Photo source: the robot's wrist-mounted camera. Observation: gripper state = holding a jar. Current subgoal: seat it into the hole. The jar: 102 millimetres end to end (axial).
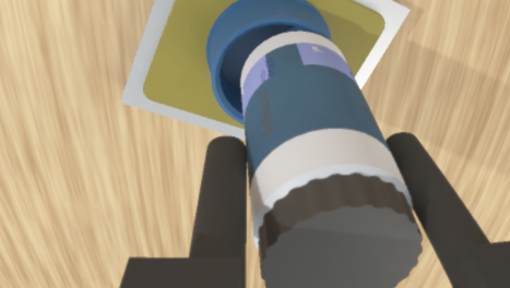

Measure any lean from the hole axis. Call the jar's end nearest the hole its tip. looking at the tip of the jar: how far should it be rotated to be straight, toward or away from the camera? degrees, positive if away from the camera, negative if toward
-1.8°
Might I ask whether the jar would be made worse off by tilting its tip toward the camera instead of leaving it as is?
No
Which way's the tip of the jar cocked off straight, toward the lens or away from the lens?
Away
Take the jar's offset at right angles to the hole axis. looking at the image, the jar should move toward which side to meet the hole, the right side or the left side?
the left side
